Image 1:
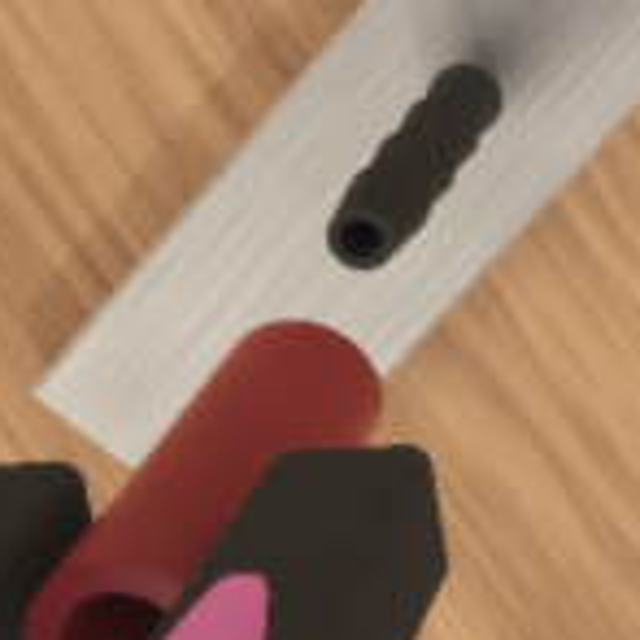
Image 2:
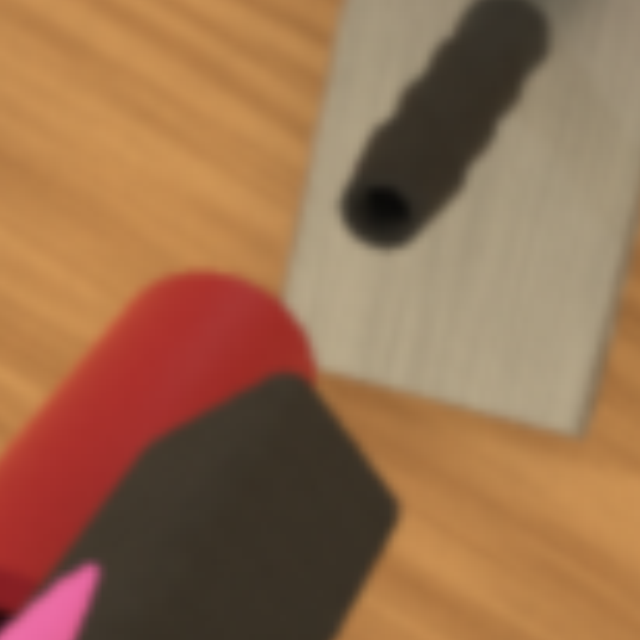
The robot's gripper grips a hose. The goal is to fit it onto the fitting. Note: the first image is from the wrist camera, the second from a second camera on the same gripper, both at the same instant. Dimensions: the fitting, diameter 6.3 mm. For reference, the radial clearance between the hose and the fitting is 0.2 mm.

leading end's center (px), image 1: [303, 391]
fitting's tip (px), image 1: [360, 239]
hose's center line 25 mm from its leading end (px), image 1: [146, 617]
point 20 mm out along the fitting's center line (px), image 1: [263, 369]
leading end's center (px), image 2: [215, 362]
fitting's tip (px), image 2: [382, 210]
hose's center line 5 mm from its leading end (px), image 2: [180, 409]
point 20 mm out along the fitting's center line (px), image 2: [270, 372]
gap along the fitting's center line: 2.0 cm
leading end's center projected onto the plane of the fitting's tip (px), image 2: [333, 203]
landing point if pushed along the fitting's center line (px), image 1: [394, 260]

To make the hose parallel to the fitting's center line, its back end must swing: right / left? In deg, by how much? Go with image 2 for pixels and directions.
0°

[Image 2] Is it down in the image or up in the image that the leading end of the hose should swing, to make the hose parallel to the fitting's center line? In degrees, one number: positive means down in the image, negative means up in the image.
0
